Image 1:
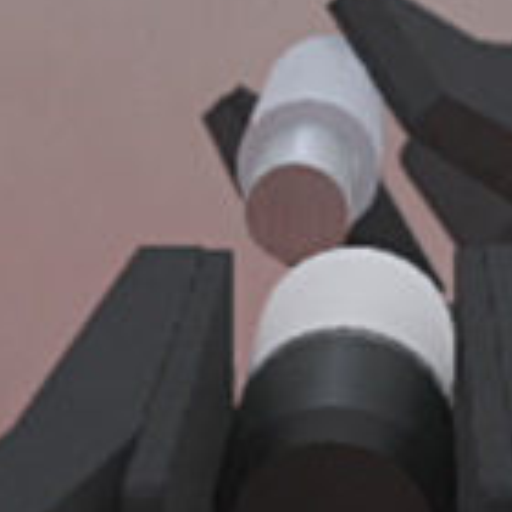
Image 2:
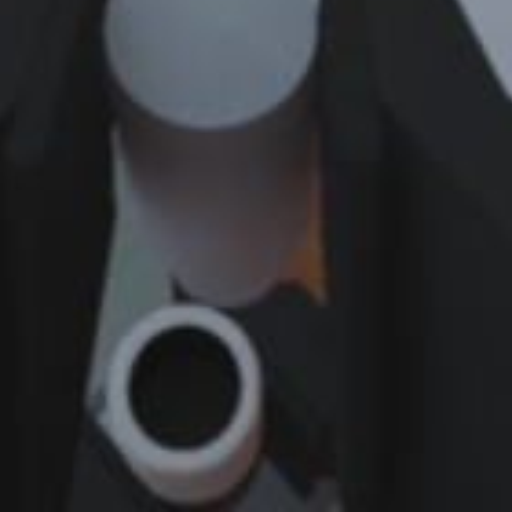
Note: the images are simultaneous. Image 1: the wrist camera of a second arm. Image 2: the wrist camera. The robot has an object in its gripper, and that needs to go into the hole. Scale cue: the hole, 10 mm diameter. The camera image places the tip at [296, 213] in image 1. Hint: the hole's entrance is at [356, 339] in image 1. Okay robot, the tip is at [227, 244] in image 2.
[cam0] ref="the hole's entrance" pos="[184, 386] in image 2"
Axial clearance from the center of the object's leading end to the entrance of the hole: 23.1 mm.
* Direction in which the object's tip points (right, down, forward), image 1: [-0.02, 0.14, -0.99]

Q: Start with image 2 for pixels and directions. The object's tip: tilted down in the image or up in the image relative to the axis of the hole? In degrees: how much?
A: 0°
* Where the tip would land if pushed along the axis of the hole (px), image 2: [233, 328]
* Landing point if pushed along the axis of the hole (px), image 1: [265, 330]
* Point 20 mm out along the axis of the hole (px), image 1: [369, 233]
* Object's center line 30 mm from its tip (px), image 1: [322, 112]
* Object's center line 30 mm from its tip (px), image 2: [215, 85]

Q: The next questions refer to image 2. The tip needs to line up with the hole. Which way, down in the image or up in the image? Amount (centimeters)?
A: Down, 0.46 cm

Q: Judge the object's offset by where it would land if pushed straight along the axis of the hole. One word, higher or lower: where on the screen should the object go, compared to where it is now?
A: lower
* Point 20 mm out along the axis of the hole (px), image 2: [172, 321]
